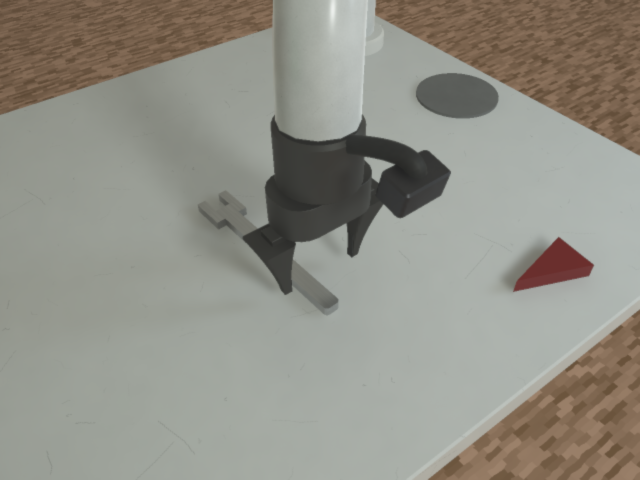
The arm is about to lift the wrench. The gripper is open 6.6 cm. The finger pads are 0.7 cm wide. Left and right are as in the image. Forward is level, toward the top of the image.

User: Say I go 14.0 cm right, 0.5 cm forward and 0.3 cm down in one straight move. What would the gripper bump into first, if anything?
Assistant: Nothing
